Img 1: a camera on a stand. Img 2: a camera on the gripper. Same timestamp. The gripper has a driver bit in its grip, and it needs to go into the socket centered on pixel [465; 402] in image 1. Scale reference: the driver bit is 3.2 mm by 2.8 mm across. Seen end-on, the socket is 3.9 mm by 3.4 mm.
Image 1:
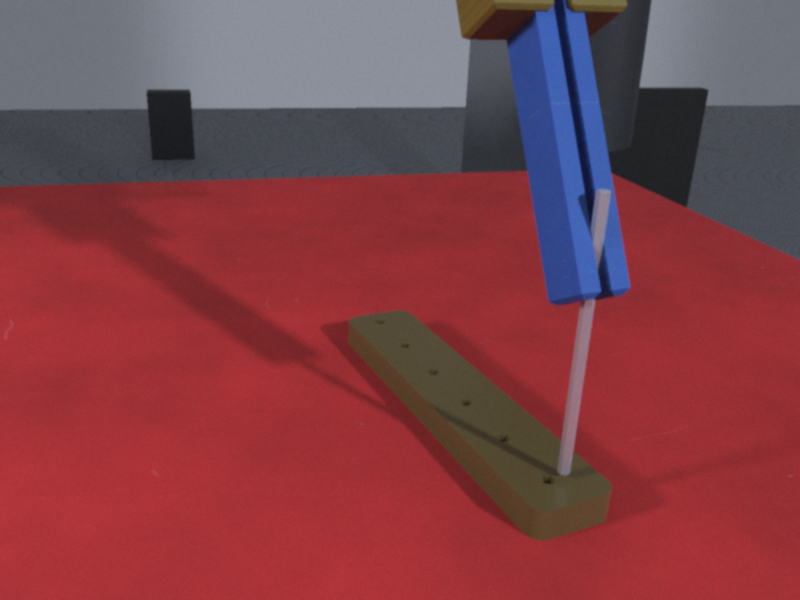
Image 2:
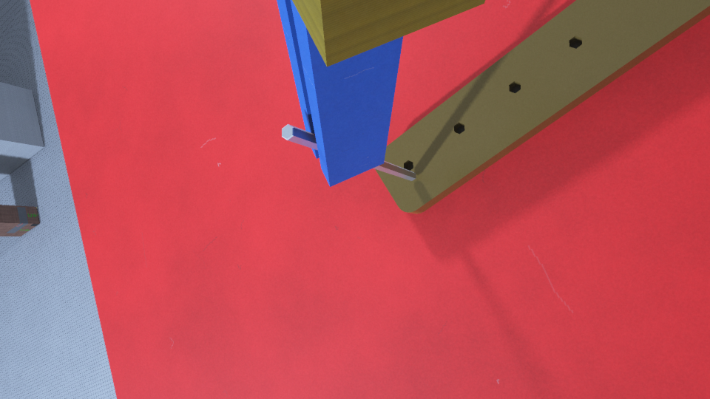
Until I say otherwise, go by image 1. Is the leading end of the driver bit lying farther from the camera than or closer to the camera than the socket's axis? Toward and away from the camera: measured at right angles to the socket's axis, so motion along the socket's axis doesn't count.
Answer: closer
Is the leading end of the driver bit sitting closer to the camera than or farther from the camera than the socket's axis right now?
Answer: closer
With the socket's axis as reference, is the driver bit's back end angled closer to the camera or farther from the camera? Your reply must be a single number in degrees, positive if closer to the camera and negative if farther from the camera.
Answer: 0
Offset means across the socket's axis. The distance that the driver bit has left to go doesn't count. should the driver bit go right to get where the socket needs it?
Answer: no
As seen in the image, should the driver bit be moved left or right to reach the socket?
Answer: Left
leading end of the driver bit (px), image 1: [563, 472]
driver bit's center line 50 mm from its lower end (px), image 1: [589, 290]
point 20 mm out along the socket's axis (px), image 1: [470, 342]
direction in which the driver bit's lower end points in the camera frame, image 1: [-0.04, 0.92, 0.39]
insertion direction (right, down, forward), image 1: [-0.04, 0.92, 0.39]
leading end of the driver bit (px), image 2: [412, 176]
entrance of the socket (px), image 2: [514, 87]
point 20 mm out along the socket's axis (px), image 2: [504, 66]
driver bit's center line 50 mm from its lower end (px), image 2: [343, 151]
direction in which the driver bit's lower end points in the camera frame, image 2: [0.44, 0.07, 0.90]
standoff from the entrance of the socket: 1.4 mm
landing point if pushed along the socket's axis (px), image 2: [413, 176]
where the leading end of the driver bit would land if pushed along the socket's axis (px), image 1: [562, 477]
